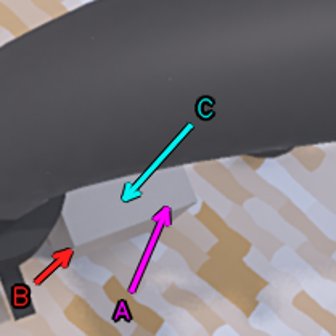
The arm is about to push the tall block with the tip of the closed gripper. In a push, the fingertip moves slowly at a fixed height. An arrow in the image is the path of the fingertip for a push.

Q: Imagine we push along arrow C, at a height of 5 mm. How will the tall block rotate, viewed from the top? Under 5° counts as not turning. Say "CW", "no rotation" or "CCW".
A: no rotation
